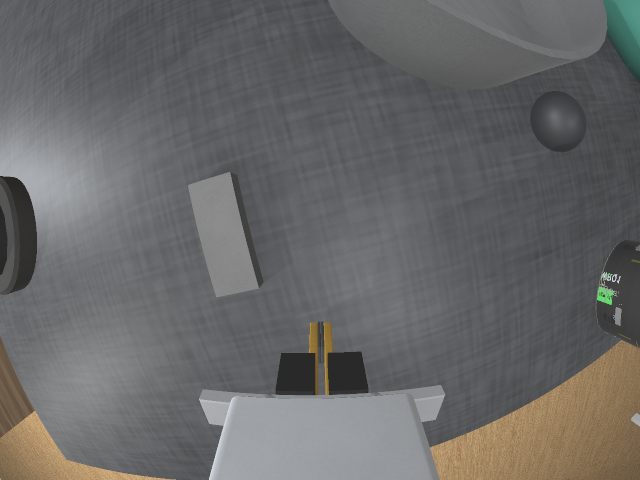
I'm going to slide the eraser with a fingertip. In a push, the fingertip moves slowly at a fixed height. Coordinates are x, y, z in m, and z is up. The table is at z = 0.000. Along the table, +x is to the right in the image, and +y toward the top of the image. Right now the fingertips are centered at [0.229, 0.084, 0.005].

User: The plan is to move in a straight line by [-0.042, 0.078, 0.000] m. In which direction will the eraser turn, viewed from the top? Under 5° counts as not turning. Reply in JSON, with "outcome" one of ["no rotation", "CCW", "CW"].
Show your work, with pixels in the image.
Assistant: The push goes from [320, 329] to [231, 167].
In the image, it goes mostly up.
The center of mass is at [225, 235].
The push's line passes right of the center of mass.
Pushing up, right of the center of mass, turns it counterclockwise.
Answer: {"outcome": "CCW"}

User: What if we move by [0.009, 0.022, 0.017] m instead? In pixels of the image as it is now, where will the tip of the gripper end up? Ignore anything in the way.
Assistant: [343, 295]

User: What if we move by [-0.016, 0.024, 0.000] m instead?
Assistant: [287, 281]

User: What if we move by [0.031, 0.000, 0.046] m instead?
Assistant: [408, 376]
